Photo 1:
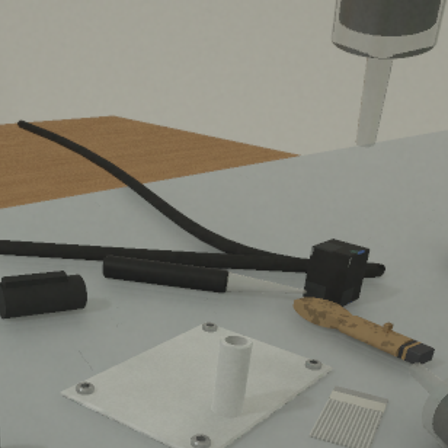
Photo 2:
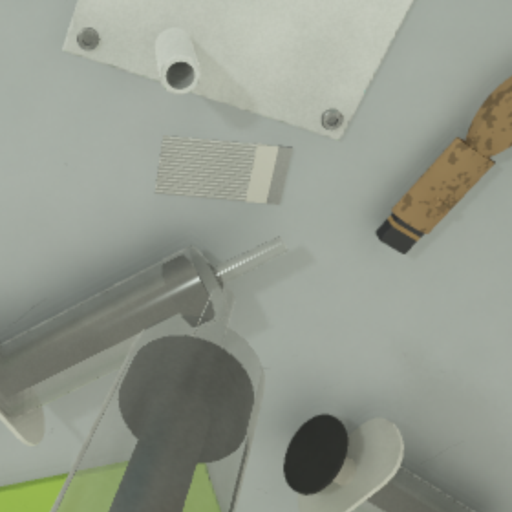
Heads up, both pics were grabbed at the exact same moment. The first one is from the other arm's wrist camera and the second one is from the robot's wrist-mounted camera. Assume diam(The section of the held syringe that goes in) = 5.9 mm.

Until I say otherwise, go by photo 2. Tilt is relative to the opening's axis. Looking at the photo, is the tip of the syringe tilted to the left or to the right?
To the right.

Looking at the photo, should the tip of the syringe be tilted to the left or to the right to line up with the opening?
To the left.

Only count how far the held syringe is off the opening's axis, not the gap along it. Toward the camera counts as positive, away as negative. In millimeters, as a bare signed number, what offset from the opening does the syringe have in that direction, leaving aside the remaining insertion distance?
-25.0

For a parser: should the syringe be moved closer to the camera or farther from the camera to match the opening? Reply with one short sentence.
It should be moved closer to the camera.

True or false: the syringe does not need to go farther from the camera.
True

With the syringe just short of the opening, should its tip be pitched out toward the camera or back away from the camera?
Out toward the camera

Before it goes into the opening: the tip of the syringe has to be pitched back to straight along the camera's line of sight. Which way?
Toward the lens
